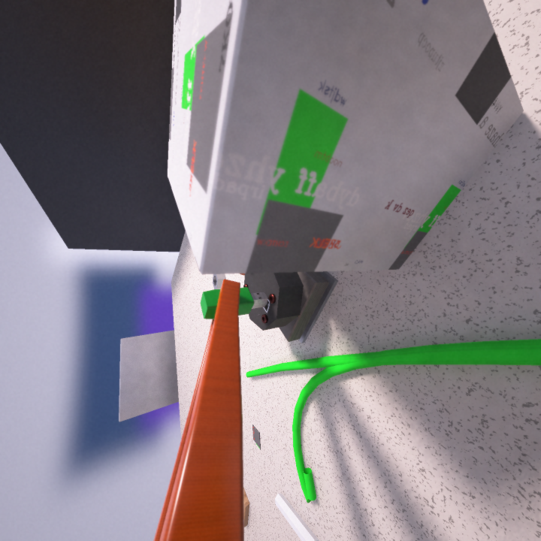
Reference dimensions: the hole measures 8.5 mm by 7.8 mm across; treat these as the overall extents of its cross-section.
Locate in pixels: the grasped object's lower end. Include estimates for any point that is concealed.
[264, 298]
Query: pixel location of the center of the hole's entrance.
[265, 303]
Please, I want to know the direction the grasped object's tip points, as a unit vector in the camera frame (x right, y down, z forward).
[0.84, -0.02, 0.54]
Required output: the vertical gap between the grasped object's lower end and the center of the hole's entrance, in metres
0.003 m
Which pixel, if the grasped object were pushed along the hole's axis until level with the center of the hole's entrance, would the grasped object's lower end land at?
[268, 298]
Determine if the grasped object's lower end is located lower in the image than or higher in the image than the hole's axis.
Higher
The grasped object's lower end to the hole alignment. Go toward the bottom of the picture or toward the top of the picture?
Down
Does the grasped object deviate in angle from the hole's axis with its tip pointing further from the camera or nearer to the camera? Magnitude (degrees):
0°
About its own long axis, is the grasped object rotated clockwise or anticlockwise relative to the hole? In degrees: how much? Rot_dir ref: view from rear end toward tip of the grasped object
Unclear from this view: probably between 30° clockwise and 10° anticlockwise. I'd look again from closer, or from another side.
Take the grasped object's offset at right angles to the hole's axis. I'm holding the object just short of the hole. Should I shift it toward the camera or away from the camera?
I should shift it away from the camera.
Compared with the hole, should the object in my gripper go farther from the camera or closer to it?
It should go farther from the camera.
